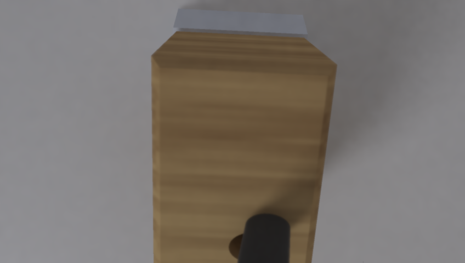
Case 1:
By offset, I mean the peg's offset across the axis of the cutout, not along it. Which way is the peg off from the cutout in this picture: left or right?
right
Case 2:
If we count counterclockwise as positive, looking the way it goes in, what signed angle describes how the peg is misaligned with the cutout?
2.8°
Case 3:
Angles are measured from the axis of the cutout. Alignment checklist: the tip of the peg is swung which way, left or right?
right
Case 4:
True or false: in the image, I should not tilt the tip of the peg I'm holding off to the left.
False
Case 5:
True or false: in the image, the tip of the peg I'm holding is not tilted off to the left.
True
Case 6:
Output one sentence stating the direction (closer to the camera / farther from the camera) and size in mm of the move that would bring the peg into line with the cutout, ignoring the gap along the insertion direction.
Move it 5.0 mm farther from the camera.
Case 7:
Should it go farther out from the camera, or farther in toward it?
Farther out from the camera, 5.0 mm.
